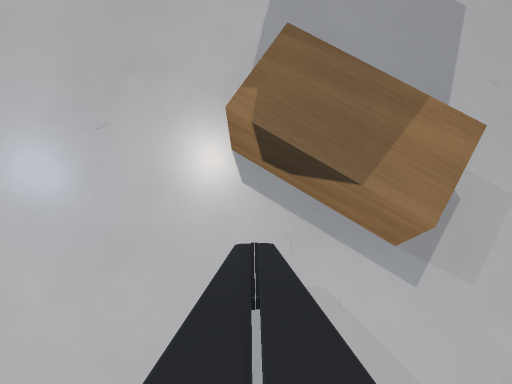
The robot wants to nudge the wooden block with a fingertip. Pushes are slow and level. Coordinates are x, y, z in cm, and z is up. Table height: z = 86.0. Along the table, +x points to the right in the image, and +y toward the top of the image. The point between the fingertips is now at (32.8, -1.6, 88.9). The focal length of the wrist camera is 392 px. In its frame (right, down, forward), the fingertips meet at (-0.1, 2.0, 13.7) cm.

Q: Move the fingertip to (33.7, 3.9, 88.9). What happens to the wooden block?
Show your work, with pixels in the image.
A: The push goes from (254, 247) to (277, 107).
In the image, it goes mostly up.
The center of mass is at (343, 138). Projected to the push's height, it's at (348, 128).
The push's line passes left of the center of mass.
Pushing up, left of the center of mass, turns it clockwise.
Answer: It slides, and turns clockwise by about 25° (seen from above).
